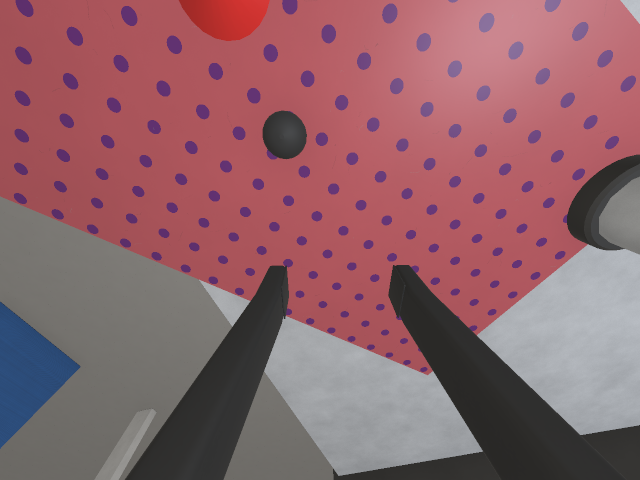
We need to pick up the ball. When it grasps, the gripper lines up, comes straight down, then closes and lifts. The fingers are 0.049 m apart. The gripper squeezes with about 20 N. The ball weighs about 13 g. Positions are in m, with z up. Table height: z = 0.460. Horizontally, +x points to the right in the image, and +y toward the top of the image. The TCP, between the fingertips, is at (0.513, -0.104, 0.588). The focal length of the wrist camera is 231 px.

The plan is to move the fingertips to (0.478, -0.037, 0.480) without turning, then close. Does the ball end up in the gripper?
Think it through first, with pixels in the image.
Open fingertips: (253, 125) and (317, 125)
Their height above the table: 0.020 m
Way in: clear.
The fingers overlap it by 0.015 m from their tips.
Width at the pads: 0.033 m
Once gripped, the pads press on it about 10° from head-on.
Weight: about 13 g
Center of mass: (284, 135), 0.007 m horizontally from the middle of where it's gripped
The pads can hold that.
Answer: Yes
